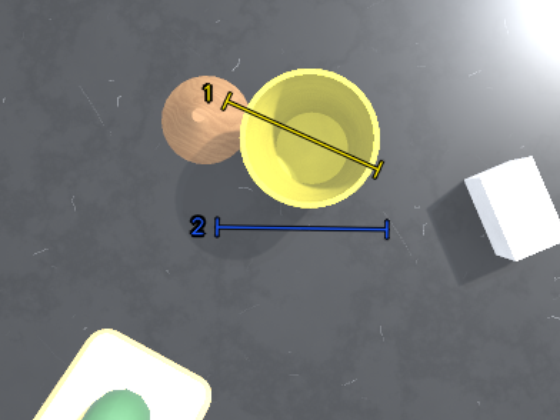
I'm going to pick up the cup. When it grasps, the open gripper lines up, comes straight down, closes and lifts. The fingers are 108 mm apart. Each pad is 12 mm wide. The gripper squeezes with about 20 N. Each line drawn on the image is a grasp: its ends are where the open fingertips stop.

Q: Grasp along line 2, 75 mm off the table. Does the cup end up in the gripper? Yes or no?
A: No
